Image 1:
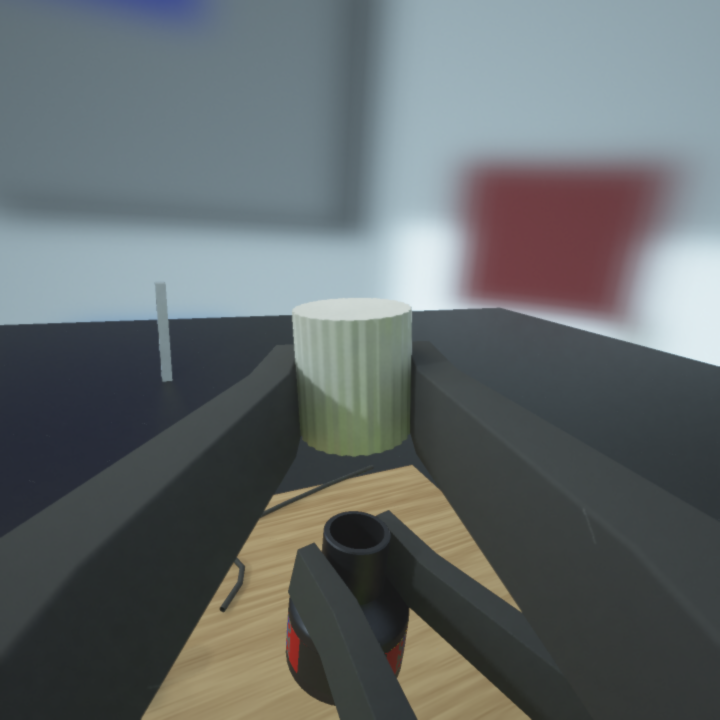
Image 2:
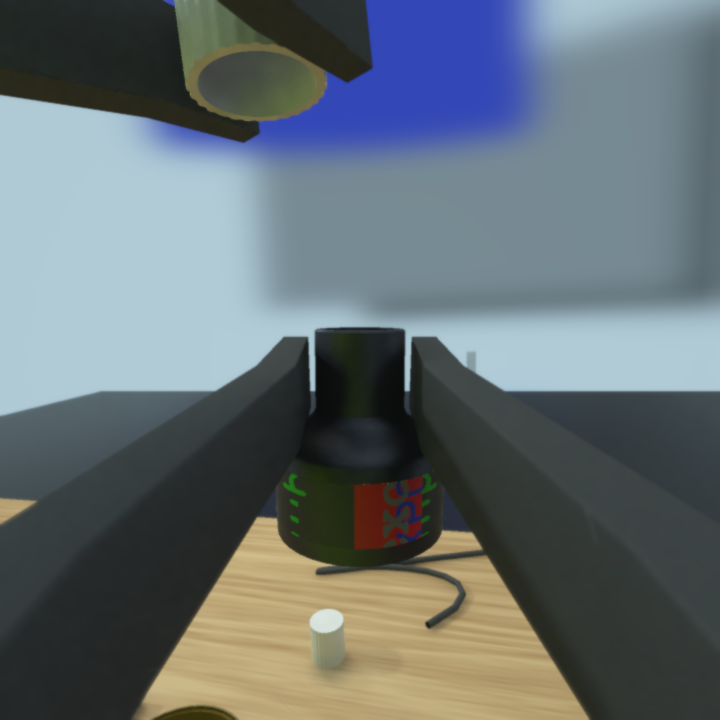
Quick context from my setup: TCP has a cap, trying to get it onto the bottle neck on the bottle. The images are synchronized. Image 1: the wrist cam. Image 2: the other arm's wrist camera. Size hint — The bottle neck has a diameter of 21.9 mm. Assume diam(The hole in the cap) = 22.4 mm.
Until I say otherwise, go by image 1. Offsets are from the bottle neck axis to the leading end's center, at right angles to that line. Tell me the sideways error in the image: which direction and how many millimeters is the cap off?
Left, 3.4 mm
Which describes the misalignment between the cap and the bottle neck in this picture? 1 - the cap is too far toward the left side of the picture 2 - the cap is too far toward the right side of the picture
1
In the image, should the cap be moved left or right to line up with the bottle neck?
Right
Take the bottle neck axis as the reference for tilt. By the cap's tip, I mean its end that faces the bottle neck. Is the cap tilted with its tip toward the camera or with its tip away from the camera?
It's tilted 2° with its tip away from the camera.
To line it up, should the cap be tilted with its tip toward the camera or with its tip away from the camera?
Tilt it 2° with its tip toward the camera.
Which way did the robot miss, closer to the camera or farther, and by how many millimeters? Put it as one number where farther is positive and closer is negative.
-25.0 mm
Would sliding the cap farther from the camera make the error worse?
No
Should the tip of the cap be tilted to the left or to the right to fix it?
The tip should be tilted to the left.
